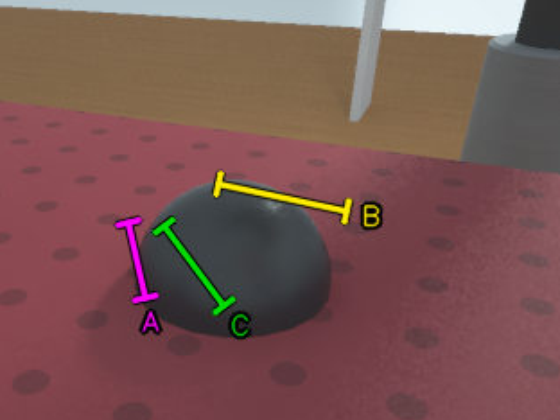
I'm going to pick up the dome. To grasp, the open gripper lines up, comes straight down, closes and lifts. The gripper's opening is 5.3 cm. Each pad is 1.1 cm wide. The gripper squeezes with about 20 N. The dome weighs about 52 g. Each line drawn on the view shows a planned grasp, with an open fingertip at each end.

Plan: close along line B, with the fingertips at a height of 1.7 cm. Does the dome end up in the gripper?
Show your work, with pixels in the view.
Open fingertips: (218, 184) and (346, 211)
Way in: clear.
Between the pads: nothing. They close 0.1 cm to the side of it.
Answer: No
